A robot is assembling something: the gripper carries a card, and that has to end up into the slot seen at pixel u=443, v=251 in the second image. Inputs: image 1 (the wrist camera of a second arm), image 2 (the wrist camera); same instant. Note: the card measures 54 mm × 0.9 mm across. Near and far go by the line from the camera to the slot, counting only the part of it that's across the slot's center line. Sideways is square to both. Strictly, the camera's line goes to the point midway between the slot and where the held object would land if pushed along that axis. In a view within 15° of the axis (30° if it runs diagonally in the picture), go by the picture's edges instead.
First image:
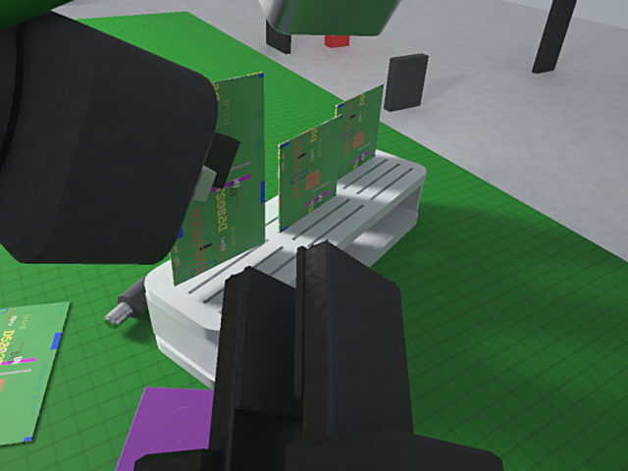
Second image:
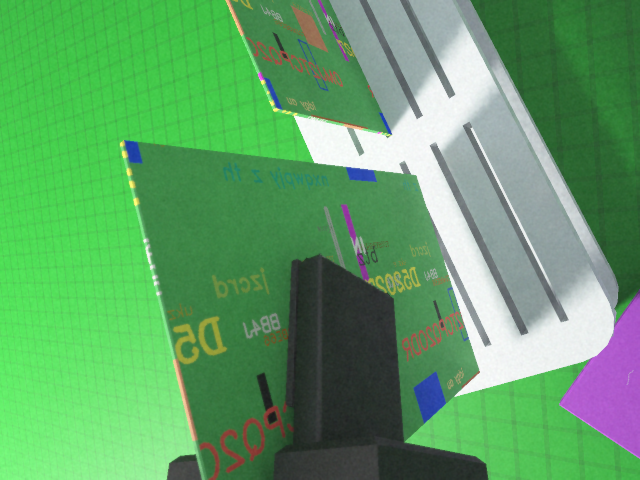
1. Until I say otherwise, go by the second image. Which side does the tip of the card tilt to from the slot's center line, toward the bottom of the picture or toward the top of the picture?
Down

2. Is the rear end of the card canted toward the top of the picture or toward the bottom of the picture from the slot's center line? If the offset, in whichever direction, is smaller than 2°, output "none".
Up

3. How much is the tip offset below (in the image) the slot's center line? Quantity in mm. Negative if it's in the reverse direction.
5.3

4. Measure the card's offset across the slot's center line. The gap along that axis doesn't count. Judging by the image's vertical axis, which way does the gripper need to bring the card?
Up

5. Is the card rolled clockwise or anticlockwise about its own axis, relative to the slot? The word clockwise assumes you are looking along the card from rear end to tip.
Clockwise

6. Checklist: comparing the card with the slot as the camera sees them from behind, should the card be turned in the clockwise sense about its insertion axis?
No

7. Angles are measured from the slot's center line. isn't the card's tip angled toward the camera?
yes

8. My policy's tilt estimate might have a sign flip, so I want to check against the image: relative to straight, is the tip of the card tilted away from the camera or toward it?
The tip is tilted toward the camera.
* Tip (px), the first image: (222, 262)
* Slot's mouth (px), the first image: (231, 264)
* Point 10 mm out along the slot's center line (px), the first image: (230, 248)
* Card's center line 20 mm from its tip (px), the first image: (220, 227)
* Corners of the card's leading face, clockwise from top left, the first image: (176, 284), (262, 242), (263, 243), (177, 285)
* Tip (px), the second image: (446, 271)
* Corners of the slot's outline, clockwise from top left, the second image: (399, 164), (405, 161), (491, 343), (484, 345)
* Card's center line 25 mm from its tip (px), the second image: (404, 284)
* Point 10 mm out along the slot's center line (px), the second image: (430, 255)
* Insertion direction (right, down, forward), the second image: [0.53, -0.09, 0.84]
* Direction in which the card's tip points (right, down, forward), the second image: [0.57, -0.06, 0.82]
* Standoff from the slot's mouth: 4.3 mm
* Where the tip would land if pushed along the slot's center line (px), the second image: (451, 269)
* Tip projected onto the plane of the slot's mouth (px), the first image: (223, 269)

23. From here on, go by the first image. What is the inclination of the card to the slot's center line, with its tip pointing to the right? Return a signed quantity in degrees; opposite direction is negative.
-1

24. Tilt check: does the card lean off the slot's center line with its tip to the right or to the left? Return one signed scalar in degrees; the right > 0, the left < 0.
-1
